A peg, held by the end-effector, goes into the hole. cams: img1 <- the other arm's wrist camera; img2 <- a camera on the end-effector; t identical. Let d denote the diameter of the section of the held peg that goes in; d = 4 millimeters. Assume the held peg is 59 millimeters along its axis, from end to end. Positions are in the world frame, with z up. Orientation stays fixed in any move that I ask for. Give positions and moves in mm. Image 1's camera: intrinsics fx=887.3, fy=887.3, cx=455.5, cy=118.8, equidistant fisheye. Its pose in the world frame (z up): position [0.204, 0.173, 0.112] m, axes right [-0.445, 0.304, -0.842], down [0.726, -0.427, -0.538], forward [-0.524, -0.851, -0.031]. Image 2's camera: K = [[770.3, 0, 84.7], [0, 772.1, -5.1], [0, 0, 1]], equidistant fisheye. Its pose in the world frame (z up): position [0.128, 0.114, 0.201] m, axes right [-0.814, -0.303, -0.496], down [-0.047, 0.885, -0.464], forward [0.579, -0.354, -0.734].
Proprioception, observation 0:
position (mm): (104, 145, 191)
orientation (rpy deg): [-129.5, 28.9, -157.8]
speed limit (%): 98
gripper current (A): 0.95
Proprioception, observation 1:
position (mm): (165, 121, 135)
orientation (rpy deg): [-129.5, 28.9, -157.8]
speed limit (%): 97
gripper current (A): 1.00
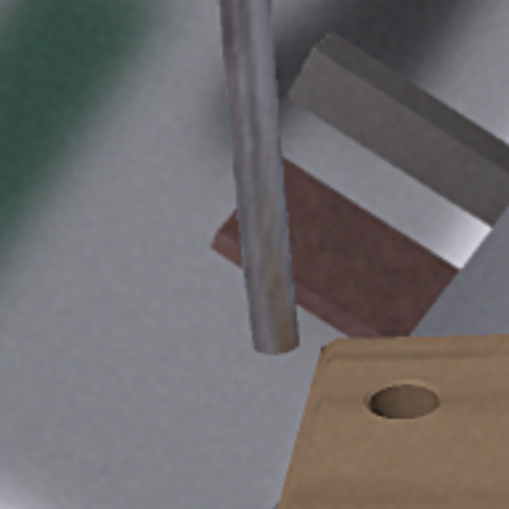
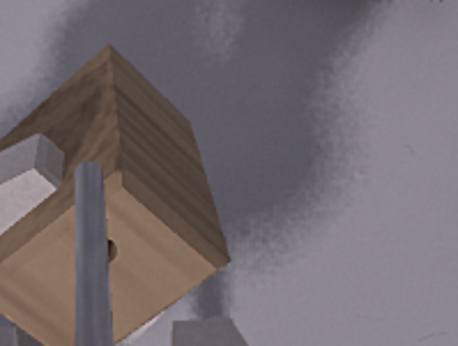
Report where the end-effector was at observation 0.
(104, 145, 191)
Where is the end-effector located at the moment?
(165, 121, 135)
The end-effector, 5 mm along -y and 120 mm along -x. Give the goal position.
(45, 116, 135)
